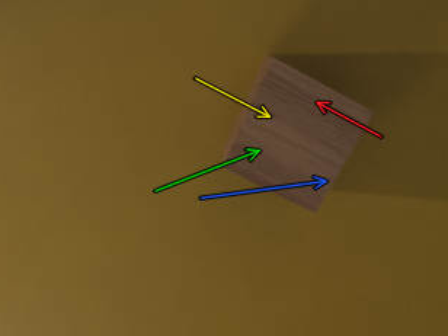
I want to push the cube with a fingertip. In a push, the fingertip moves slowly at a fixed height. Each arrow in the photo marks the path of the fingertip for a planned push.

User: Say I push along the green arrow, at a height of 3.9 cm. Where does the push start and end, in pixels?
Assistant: From [155, 191] to [259, 150]

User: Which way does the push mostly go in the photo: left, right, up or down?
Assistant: right

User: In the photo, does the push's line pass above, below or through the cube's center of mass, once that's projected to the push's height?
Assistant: Through it

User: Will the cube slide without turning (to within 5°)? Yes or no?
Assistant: Yes
